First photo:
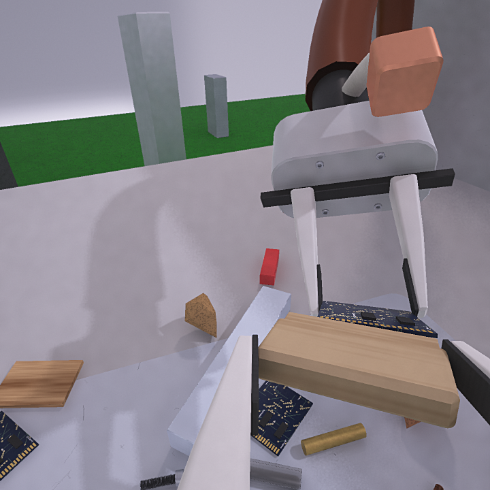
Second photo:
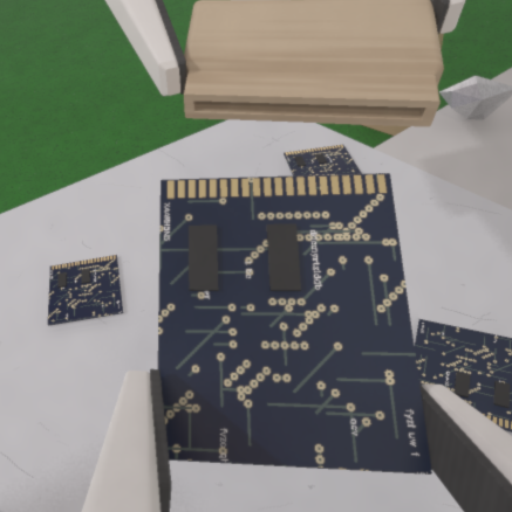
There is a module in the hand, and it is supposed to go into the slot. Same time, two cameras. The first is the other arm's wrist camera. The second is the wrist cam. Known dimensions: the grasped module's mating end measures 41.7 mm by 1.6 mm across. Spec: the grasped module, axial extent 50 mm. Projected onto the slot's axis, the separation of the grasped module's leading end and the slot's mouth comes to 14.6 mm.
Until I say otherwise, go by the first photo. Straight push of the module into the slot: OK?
No. Tilt the module's tail end 6 degrees right and 15 degrees towards the camera, pivoting on its leading end. Shift the module 5.5 mm left and 3.4 mm towards the camera. Then slide it straight in.
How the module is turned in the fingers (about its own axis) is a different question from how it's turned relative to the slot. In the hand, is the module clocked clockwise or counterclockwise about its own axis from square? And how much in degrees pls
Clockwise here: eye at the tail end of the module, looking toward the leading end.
10 degrees counterclockwise
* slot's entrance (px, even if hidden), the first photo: [356, 333]
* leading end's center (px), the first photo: [374, 327]
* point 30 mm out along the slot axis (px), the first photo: [363, 300]
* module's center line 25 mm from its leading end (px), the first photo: [369, 315]
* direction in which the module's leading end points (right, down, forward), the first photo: [-0.26, -0.03, -0.96]
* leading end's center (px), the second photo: [271, 177]
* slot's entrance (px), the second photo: [303, 110]
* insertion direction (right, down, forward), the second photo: [0.20, -0.80, 0.56]
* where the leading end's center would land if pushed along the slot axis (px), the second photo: [274, 122]
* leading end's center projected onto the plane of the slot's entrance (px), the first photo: [372, 346]
